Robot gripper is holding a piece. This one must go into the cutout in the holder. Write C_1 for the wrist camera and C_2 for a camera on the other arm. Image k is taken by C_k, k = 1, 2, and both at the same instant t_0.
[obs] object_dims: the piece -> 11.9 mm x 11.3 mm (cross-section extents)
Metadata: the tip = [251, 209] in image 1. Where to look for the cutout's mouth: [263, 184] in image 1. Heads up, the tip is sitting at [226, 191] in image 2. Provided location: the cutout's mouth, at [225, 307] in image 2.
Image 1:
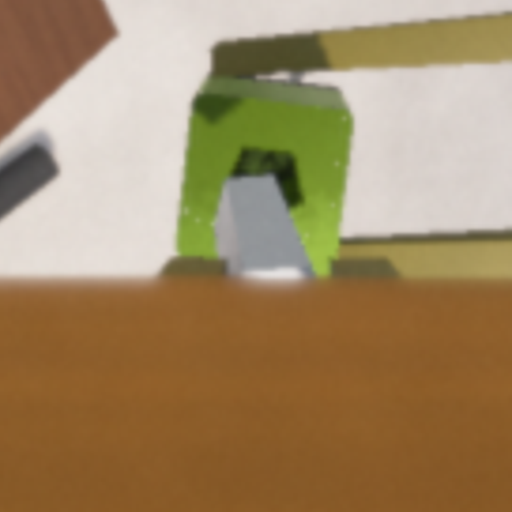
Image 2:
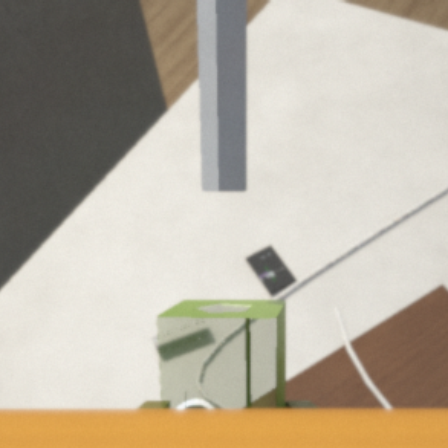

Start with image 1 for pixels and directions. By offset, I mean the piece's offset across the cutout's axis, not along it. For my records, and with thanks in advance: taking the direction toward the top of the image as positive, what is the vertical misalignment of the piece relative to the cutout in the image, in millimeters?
+0.9 mm
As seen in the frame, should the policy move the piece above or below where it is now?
Below
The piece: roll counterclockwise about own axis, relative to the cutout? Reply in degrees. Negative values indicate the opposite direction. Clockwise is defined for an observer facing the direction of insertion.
11
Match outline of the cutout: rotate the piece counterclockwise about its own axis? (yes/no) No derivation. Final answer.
No
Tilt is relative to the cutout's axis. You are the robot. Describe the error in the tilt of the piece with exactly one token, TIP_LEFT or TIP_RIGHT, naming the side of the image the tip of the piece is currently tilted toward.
TIP_LEFT
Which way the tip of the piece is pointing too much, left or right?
It points too much to the left.
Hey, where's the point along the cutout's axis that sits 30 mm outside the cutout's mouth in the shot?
[261, 215]
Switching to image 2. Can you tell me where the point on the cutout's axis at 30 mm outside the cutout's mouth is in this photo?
[222, 188]
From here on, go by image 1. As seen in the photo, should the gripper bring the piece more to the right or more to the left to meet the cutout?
It should bring it more to the right.
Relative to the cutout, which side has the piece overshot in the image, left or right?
Left
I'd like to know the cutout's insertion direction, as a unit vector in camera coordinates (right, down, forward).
[0.01, -0.15, 0.99]
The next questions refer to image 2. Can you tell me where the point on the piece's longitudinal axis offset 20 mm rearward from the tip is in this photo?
[225, 104]
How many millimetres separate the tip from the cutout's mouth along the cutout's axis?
29.4 mm
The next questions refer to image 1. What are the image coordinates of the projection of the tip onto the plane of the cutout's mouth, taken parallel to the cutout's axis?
[254, 179]
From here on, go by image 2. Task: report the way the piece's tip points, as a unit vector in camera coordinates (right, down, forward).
[0.01, 0.95, 0.31]
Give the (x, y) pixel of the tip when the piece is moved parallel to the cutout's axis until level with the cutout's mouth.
[228, 306]
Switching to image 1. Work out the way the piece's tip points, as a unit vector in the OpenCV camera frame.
[-0.05, -0.14, 0.99]
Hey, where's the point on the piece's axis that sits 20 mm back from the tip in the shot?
[258, 232]
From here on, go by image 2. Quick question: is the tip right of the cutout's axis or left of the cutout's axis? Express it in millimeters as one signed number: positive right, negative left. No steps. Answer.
1.0
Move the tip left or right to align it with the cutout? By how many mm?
Left, 1.0 mm
